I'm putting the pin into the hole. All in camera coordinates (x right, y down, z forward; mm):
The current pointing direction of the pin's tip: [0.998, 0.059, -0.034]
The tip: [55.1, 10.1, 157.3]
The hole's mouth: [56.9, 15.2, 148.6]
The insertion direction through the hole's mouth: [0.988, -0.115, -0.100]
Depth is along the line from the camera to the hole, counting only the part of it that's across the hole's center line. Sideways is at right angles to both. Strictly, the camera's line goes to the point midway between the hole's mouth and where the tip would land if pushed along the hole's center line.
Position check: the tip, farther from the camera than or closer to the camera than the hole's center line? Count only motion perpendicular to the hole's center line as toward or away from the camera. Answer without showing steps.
Farther
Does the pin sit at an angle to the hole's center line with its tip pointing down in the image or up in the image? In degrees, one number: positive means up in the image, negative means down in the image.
-9
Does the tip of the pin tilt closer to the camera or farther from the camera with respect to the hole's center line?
Farther
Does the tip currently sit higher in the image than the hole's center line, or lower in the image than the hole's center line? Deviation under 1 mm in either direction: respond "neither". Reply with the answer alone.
Higher
